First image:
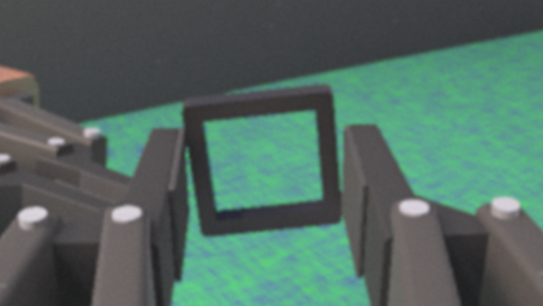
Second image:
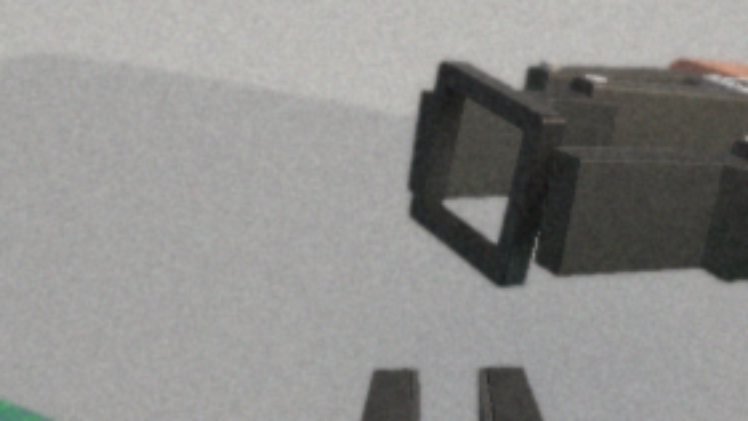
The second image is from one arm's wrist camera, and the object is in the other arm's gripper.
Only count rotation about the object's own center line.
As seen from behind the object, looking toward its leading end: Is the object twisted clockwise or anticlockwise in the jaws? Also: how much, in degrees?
5 degrees anticlockwise

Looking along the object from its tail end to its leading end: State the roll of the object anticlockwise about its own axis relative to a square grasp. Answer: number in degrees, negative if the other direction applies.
5
